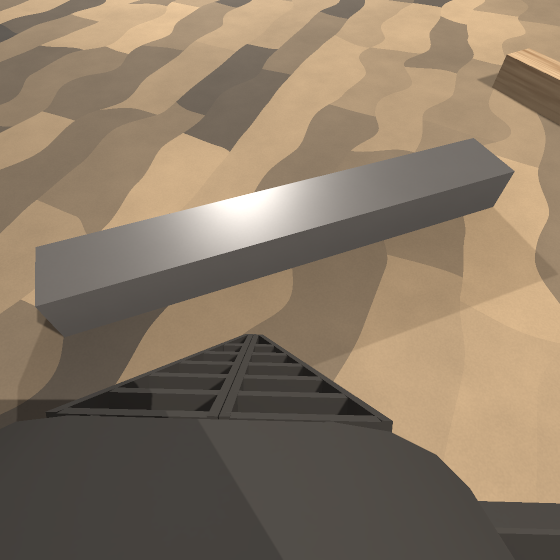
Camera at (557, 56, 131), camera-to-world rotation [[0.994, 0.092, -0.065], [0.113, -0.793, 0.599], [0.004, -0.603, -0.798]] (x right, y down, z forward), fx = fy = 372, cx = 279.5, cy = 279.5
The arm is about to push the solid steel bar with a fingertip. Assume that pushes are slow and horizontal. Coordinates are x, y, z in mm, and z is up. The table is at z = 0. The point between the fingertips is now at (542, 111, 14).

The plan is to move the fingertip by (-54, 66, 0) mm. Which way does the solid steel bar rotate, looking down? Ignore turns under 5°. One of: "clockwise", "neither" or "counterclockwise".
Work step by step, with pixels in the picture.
The push goes from (253, 354) to (158, 209).
In the picture, it goes mostly up.
The center of mass is at (296, 224).
The push's line passes left of the center of mass.
Pushing up, left of the center of mass, turns it clockwise.
Answer: clockwise
